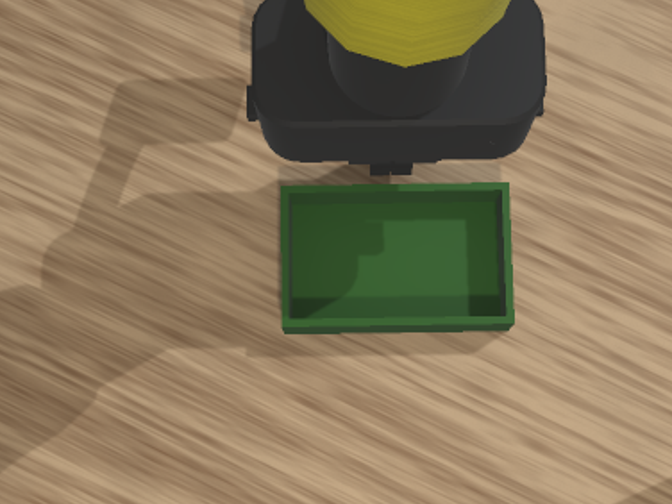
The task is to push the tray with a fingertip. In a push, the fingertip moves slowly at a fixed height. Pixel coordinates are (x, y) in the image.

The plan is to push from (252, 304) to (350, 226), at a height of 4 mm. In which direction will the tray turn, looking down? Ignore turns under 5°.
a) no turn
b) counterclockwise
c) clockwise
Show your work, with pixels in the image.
In the image, it goes mostly right.
The center of mass is at (395, 261).
The push's line passes above the center of mass.
Pushing right, above the center of mass, turns it clockwise.
Answer: c
